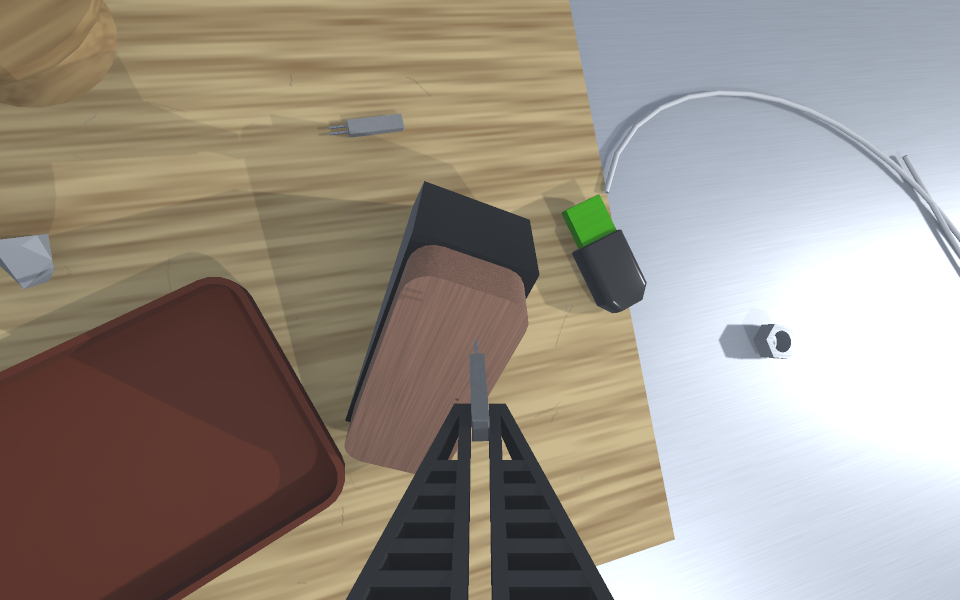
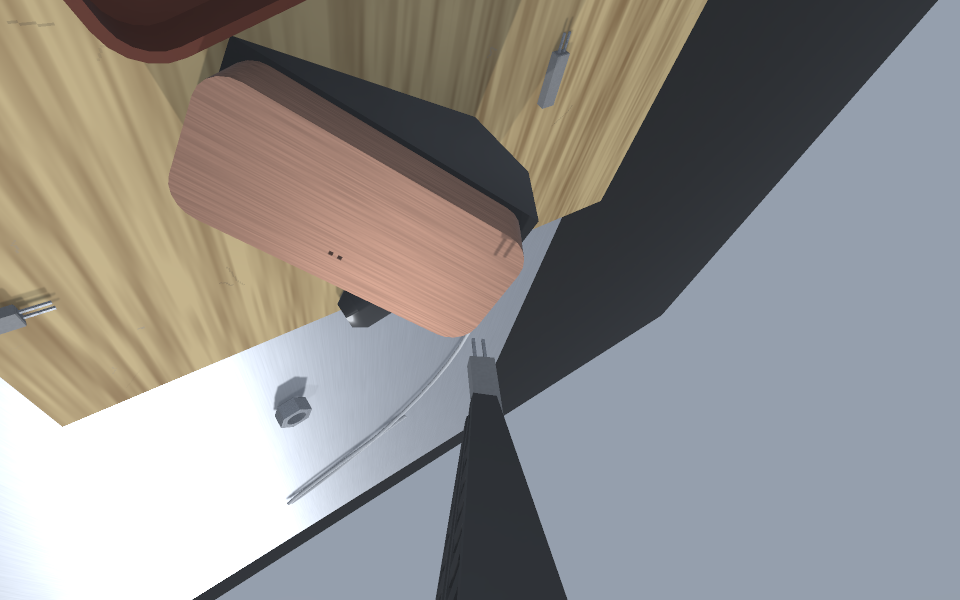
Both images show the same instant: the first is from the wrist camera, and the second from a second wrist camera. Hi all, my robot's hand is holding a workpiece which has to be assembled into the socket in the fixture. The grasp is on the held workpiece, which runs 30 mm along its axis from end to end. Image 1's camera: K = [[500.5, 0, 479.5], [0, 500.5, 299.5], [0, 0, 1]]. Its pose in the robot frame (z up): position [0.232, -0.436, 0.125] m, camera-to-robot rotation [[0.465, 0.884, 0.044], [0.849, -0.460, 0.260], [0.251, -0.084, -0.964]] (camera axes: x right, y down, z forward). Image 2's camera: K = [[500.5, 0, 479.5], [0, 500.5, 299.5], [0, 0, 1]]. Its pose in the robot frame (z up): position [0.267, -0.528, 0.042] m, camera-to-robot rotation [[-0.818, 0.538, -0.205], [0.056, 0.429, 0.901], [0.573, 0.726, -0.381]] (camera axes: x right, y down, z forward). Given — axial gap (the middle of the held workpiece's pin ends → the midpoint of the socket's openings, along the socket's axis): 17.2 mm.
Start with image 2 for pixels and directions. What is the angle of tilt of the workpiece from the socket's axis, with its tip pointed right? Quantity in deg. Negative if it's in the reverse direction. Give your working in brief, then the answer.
Tip at (477, 339)
10 mm back along its center line: (481, 368)
If it were straight, that would be at (477, 366)
The difference has a component of 4.2 px right
At about 4.14 px/mm, that's 4.2 / 4.14 = 1.0 mm
Its tail end leans asin(1.0 / 10) = 6° that way, so its tip points left
Answer: -6
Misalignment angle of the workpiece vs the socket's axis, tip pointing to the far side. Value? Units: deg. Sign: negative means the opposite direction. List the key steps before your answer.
Tip at (477, 339)
10 mm back along its center line: (481, 368)
If it were straight, that would be at (477, 366)
The difference has a component of 1.1 px to the far side
At about 3.16 px/mm, that's 1.1 / 3.16 = 0.3 mm
Its tail end leans asin(0.3 / 10) = 2° that way, so its tip points to the near side
Answer: -2
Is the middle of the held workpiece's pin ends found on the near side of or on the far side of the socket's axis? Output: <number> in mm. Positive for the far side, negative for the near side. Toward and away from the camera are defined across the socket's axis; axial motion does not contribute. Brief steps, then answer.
Image 2: tip at (477, 339), socket at (335, 255)
Image 1: tip at (475, 345), socket at (455, 402)
Let g be the gap along the axis, d the offset away from image 2's camera, and s the offset to the right in image 2
s ≈ 40.3 mm
In image 2 it looks 4.7 mm out along the axis: 0.56 g + 0.8 d - 0.21 s = 4.7
In image 1 it looks -14.6 mm out along the axis: 0.74 g - 0.68 s = -14.6
Solving: g = 17.3 mm, d = 4.3 mm
Answer: 4.3
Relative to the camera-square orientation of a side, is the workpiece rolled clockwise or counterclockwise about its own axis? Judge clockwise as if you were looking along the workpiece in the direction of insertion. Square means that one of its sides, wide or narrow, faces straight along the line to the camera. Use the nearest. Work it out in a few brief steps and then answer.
Across its tip, its midline runs from (471, 338) to (484, 340)
Square to the camera, that would run from (471, 340) to (484, 338)
So it's rolled about 16° clockwise
Answer: Clockwise
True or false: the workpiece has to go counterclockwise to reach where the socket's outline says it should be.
False.
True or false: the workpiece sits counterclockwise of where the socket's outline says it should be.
True.
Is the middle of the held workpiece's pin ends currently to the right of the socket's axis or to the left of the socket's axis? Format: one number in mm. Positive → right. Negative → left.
40.3
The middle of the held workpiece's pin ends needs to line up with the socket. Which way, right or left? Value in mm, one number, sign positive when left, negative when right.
40.3
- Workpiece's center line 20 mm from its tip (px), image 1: (478, 397)
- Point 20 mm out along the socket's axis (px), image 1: (452, 452)
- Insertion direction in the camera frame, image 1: [0.00, -0.58, 0.81]
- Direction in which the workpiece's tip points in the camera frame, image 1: [-0.04, -0.50, 0.86]
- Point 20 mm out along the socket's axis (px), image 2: (314, 299)
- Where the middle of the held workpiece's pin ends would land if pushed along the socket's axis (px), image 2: (478, 299)
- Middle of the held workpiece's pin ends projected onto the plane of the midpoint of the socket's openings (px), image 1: (476, 305)
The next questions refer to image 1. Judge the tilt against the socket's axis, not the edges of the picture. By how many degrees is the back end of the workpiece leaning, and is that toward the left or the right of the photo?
2°, toward the right.
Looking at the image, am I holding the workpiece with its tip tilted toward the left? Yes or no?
Yes
